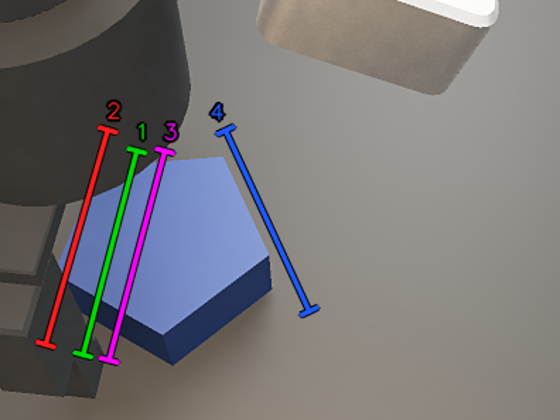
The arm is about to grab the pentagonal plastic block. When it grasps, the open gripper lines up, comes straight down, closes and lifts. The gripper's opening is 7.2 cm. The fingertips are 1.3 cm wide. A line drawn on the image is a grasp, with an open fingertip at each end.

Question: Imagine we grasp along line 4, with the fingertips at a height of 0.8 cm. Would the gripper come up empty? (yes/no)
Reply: yes
